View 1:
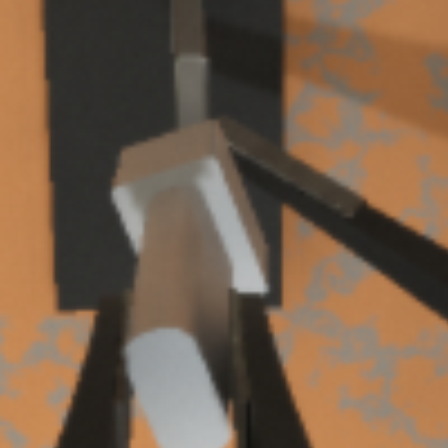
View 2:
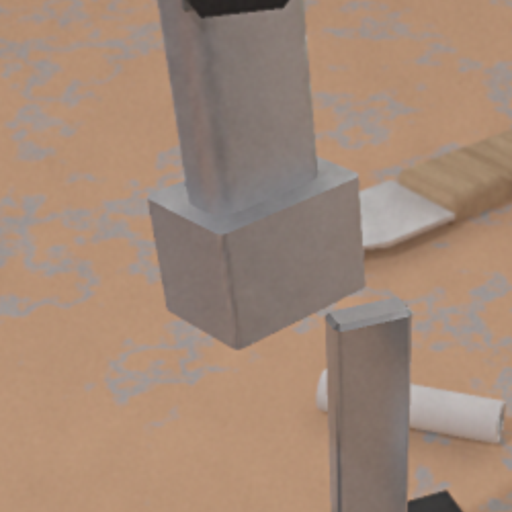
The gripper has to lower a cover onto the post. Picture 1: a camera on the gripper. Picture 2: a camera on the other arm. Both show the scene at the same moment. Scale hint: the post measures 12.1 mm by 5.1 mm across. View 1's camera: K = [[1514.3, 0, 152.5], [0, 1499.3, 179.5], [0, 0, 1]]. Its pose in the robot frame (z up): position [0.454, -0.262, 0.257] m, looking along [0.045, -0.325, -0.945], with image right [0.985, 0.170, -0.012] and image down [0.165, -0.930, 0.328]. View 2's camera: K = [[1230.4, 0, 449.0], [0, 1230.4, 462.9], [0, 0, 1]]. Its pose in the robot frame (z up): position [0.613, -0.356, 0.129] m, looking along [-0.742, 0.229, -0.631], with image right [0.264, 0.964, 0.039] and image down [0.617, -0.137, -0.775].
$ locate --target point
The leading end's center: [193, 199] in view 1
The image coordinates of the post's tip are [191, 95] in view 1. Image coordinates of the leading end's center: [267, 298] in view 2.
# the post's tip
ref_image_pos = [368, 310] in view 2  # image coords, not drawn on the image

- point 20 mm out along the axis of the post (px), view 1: [192, 134]
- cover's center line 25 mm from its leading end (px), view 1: [188, 267]
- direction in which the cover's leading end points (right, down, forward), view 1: [0.06, -0.36, 0.93]
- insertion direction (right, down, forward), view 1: [0.01, -0.33, 0.94]
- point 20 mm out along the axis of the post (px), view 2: [368, 180]
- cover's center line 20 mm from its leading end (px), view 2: [250, 157]
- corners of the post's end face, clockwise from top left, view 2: [328, 311], [397, 296], [408, 309], [338, 324]
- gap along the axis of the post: 5.6 mm
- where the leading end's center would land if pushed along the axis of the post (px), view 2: [269, 333]
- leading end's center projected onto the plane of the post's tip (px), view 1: [193, 186]

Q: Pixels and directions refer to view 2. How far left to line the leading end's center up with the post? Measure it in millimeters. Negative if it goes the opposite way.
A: -13.8

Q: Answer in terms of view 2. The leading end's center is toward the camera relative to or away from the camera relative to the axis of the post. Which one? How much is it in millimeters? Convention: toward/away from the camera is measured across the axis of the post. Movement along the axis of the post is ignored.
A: toward, 5.4 mm

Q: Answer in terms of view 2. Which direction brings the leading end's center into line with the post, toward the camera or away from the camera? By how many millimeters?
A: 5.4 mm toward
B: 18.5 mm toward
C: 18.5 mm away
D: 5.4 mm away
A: D

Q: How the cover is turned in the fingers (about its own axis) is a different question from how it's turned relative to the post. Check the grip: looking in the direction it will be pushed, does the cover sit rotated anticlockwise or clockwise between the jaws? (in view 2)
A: It sits rotated anticlockwise between the jaws.

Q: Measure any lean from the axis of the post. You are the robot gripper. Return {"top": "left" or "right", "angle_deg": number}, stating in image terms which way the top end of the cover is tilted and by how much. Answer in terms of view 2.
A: {"top": "left", "angle_deg": 2.8}

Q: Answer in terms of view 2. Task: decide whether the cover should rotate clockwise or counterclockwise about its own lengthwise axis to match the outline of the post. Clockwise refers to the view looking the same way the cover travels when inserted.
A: clockwise

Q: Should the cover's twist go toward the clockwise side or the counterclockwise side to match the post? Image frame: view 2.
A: clockwise

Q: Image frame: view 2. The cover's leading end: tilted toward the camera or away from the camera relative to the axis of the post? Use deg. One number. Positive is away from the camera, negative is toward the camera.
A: -1.7

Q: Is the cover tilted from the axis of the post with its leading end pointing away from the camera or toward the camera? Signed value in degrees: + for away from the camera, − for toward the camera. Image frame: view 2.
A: -1.7

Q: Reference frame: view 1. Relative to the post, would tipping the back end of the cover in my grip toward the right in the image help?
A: Yes
